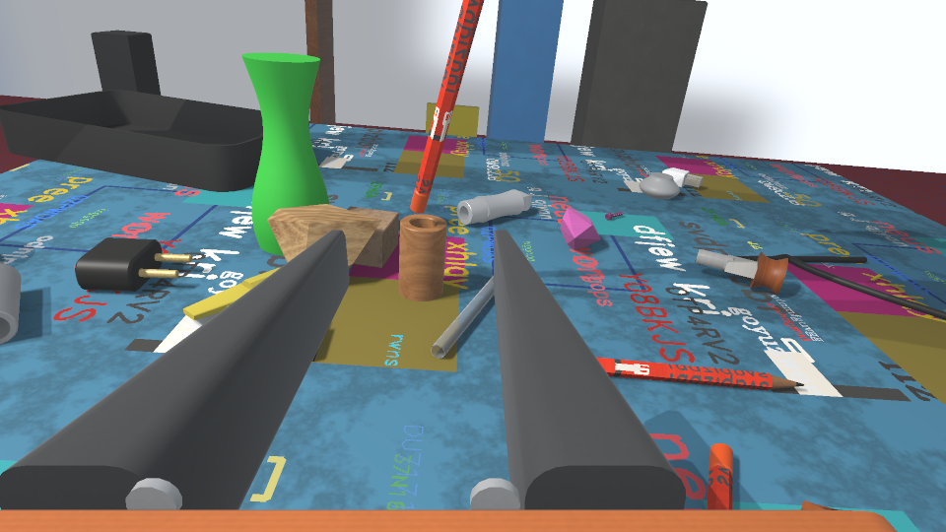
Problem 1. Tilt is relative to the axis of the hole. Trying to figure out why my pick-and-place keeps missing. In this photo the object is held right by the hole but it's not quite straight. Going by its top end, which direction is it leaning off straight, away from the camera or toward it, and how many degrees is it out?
Toward the camera, 19°
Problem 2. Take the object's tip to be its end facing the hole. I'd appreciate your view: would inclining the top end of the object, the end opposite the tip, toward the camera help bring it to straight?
No
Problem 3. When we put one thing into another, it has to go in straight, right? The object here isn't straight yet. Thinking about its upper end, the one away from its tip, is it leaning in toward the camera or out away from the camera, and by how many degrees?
In toward the camera, 19 degrees.
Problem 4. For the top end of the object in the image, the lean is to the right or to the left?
right
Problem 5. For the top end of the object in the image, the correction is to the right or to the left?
left
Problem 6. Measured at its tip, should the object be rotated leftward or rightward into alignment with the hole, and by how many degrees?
Rightward, 10°
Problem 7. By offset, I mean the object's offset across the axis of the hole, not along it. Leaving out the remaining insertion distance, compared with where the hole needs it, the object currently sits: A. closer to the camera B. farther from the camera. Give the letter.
A
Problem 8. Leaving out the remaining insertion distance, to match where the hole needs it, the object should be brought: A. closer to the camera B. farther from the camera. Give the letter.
B
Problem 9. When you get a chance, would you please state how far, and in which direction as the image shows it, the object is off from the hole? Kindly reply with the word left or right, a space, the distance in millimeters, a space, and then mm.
left 3.7 mm
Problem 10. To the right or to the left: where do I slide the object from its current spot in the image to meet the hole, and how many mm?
To the right, 3.7 mm
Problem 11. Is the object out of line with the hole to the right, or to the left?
left
